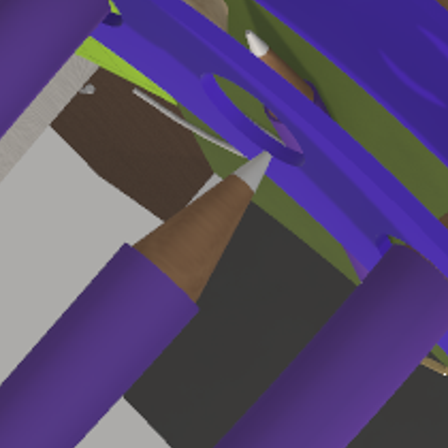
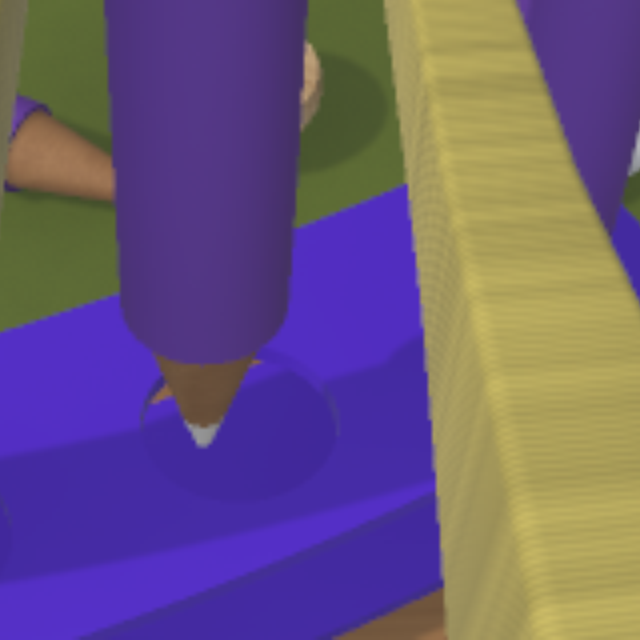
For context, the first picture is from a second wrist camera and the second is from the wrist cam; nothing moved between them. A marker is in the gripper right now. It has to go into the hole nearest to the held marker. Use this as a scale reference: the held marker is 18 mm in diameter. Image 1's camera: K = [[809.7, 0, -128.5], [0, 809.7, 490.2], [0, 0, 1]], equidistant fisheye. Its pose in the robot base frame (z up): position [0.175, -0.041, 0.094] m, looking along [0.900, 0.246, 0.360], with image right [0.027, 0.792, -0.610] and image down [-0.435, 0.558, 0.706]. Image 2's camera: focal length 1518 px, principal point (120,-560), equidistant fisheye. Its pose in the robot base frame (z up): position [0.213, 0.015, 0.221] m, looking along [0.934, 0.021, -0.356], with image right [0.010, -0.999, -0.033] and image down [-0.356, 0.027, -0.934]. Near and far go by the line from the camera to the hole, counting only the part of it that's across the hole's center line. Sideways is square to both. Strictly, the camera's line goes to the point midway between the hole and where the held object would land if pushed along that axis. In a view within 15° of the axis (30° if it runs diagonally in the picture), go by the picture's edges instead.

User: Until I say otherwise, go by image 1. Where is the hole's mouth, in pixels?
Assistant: (252,120)

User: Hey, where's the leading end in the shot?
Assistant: (268,154)

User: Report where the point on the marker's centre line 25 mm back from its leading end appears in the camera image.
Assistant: (182,253)

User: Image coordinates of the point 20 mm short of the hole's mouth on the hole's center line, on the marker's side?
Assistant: (186,196)

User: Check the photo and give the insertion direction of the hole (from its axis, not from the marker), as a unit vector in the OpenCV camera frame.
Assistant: [0.61, -0.71, -0.36]

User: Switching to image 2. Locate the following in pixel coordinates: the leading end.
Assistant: (203,440)

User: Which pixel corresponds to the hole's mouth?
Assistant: (239,421)

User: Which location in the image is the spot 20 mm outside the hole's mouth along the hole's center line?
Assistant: (242,334)

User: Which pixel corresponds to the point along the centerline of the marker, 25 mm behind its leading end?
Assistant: (204,327)

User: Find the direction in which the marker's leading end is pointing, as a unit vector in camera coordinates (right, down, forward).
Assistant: [0.03, 0.93, 0.36]

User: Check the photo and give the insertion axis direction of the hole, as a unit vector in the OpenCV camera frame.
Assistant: [0.03, 0.93, 0.36]

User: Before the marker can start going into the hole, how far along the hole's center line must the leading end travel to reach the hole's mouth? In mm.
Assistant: 4 mm

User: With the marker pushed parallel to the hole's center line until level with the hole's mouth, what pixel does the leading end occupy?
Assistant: (203,456)

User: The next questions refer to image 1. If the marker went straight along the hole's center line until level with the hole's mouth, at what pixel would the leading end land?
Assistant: (281,138)

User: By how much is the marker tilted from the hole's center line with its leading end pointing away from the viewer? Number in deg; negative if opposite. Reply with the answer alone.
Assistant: 0

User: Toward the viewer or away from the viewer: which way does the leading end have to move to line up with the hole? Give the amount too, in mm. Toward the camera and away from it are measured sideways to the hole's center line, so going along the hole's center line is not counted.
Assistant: 3 mm away
